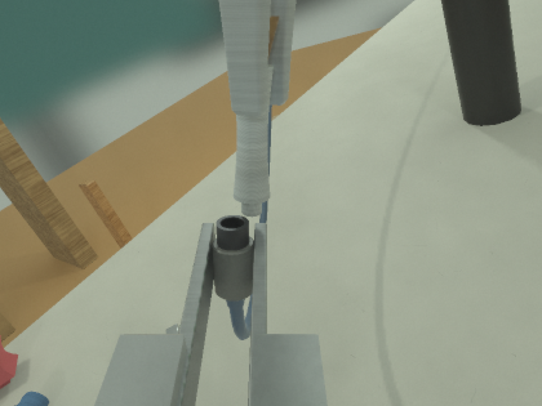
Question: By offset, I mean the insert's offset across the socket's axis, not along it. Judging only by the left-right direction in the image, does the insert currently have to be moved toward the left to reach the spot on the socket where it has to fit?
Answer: Yes
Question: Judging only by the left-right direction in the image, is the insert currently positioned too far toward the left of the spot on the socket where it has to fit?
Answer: No
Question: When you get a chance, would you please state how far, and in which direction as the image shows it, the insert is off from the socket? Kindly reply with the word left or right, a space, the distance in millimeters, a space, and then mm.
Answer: right 6.1 mm
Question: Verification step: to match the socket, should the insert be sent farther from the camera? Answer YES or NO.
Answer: NO
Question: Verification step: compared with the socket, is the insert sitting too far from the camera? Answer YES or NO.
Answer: YES
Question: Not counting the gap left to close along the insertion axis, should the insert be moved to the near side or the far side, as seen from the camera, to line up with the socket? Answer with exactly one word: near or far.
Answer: near
